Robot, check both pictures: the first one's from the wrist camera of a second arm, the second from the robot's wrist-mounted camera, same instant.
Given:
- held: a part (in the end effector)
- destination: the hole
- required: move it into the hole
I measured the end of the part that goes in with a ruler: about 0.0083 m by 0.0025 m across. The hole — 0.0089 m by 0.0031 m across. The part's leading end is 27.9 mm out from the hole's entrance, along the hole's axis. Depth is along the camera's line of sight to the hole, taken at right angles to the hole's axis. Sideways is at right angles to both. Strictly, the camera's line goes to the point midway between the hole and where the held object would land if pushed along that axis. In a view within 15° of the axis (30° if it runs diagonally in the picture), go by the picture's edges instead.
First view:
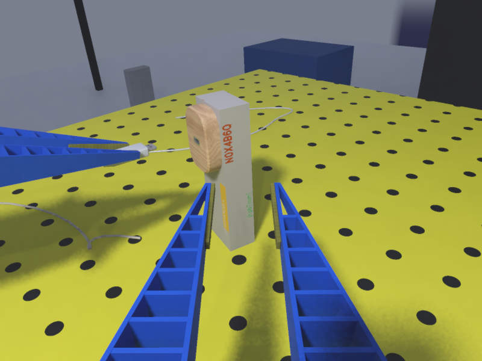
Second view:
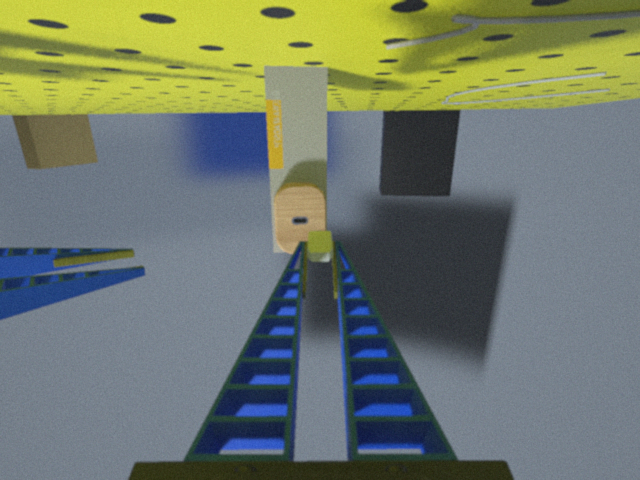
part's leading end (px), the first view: (154, 146)
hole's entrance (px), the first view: (196, 141)
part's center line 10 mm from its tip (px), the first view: (140, 150)
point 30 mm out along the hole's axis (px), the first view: (155, 151)
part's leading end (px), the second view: (319, 232)
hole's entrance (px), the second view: (300, 220)
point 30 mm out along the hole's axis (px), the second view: (304, 234)
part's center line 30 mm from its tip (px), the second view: (320, 251)
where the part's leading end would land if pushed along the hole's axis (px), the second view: (314, 219)
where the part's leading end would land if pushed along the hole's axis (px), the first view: (191, 136)
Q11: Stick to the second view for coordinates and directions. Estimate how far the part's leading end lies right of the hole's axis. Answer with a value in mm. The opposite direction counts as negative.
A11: 9
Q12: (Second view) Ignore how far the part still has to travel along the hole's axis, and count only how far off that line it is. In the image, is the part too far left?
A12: No
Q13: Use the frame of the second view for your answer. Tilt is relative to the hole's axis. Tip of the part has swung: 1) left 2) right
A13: 2
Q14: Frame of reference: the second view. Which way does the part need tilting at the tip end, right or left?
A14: Left
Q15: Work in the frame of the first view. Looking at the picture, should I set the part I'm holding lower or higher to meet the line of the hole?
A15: lower
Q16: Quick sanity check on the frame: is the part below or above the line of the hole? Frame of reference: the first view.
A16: Above
